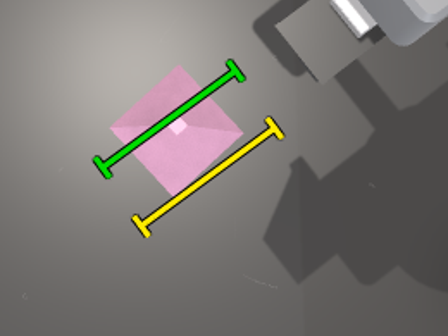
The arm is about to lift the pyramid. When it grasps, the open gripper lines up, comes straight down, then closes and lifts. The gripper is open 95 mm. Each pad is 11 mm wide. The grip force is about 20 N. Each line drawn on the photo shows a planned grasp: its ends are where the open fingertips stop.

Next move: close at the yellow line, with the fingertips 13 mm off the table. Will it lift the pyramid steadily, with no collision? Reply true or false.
false
